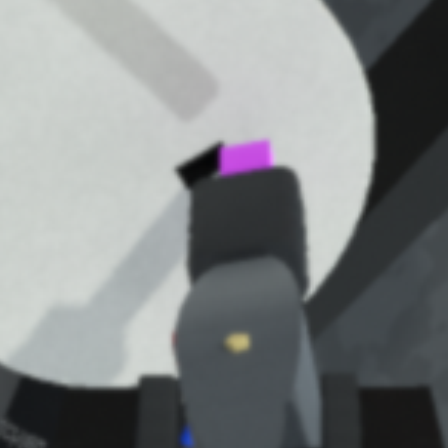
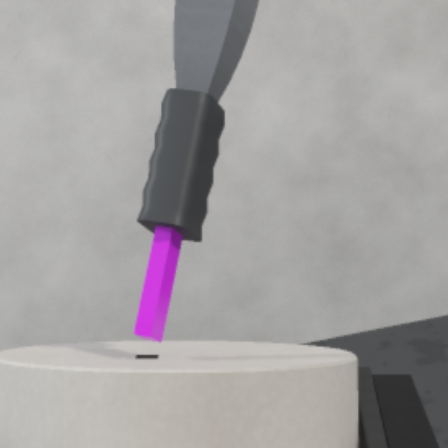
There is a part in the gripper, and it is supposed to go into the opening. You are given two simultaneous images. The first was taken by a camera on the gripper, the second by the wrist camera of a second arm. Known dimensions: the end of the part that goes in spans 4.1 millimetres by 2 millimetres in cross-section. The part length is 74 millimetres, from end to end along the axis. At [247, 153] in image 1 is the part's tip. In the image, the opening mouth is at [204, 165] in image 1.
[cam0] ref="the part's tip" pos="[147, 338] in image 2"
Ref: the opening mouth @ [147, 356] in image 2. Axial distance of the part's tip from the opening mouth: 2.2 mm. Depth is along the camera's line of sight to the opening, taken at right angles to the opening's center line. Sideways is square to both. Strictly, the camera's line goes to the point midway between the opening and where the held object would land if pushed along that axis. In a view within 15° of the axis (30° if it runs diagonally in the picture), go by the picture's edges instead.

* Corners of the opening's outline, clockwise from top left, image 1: [173, 168], [221, 140], [234, 162], [187, 191]
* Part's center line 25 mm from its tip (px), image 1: [247, 270]
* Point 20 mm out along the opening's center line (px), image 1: [261, 278]
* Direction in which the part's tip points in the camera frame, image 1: [-0.01, -0.21, 0.98]
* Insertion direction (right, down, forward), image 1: [-0.24, -0.30, 0.92]
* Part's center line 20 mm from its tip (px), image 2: [183, 161]
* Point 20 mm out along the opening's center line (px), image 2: [147, 175]
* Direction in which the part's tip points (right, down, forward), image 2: [-0.20, 0.94, -0.29]
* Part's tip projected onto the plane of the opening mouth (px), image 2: [147, 359]
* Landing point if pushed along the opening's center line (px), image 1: [241, 142]

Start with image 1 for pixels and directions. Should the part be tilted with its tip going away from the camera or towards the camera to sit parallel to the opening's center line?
Towards

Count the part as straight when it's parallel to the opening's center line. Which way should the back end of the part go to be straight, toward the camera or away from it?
Away from the camera, by 11.1°.

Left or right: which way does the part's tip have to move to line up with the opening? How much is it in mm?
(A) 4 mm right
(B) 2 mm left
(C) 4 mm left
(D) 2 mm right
C

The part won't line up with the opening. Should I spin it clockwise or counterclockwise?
Spin it 17.7° counterclockwise.

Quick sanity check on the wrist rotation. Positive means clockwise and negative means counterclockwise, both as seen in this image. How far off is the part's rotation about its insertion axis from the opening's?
17.7°

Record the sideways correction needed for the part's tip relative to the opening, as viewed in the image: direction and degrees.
Left, 9.7°

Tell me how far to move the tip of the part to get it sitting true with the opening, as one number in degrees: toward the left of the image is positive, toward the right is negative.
9.7°

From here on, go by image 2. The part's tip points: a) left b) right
a

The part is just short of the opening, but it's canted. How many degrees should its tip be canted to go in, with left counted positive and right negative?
-11.6°
